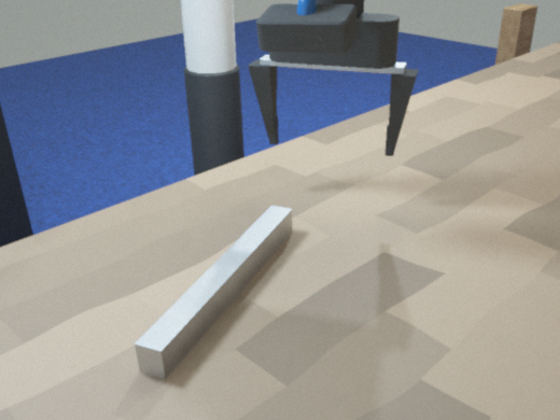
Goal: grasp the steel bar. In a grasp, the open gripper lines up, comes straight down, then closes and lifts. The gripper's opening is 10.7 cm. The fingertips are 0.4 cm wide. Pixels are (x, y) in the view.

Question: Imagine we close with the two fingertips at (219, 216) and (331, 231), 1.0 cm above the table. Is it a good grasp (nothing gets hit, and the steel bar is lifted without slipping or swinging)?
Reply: No
